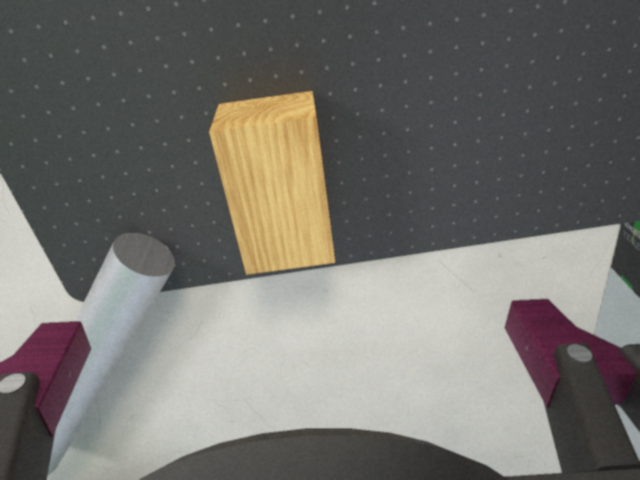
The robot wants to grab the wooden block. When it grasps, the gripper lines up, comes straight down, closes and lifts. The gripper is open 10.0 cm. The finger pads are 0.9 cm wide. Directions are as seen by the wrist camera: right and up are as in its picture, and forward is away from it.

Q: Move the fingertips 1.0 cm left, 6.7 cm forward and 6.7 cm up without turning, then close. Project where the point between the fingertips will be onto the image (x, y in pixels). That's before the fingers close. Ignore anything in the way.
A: [280, 115]

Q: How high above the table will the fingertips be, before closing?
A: 1.6 cm

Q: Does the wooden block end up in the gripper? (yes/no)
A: yes

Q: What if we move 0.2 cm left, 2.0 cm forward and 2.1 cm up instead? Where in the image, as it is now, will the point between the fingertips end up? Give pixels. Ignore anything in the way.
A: [294, 235]

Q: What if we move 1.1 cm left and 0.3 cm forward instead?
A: [258, 323]

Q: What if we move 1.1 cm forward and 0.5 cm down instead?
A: [302, 337]

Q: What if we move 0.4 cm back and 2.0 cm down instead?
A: [300, 413]

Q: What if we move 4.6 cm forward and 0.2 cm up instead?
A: [306, 295]

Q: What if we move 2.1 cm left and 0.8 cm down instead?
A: [211, 359]

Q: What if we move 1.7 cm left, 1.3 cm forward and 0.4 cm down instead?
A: [240, 333]
